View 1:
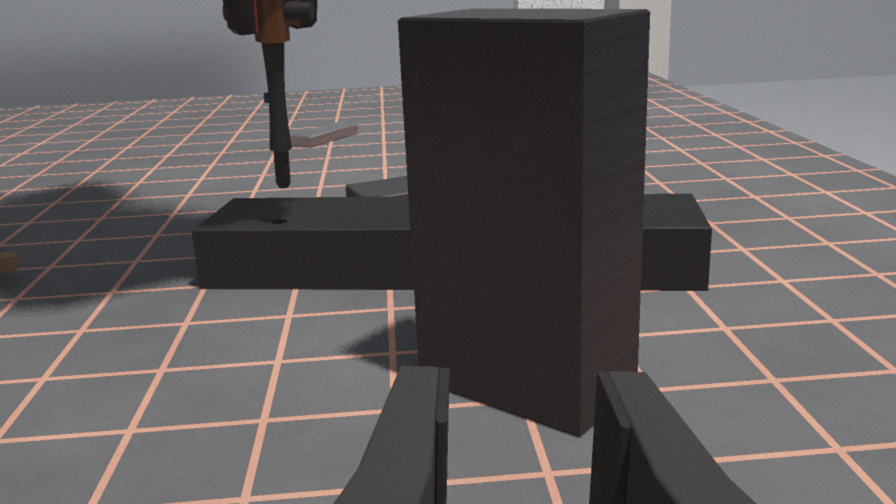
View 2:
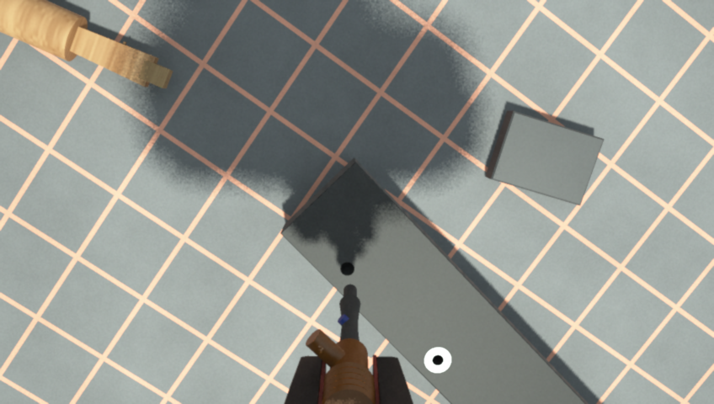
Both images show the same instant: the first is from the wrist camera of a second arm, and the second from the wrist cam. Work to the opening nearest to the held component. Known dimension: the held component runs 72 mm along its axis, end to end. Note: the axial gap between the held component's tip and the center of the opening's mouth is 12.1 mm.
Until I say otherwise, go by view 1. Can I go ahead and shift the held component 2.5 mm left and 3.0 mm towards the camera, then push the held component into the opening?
No. That move goes the wrong way. Swing the held component's back end 6° away from the camera, pivoting on its leading end. Shift the held component 2.5 mm left and 3.0 mm away from the camera. Then slide it straight in.
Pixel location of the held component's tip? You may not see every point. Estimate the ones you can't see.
(283, 186)
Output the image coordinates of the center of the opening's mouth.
(279, 221)
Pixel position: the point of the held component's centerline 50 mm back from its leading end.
(271, 25)
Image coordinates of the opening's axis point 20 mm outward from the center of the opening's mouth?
(272, 161)
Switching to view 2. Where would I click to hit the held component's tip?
(350, 288)
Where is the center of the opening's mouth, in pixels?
(347, 268)
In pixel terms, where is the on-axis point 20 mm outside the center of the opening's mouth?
(348, 284)
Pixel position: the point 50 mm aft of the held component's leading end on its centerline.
(349, 362)
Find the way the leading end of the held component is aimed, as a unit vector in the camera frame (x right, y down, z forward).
[-0.02, -0.28, 0.96]
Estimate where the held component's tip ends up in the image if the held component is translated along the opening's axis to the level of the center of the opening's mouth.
(349, 278)
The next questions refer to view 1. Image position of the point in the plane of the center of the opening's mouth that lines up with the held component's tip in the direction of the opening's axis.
(287, 223)
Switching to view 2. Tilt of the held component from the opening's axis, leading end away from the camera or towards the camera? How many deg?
Towards, 6°
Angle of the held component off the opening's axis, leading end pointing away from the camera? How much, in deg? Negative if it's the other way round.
-6
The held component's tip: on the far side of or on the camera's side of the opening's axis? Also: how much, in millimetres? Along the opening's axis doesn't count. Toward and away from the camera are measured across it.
Far side, 3.9 mm
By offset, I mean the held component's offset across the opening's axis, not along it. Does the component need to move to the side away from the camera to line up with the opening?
No
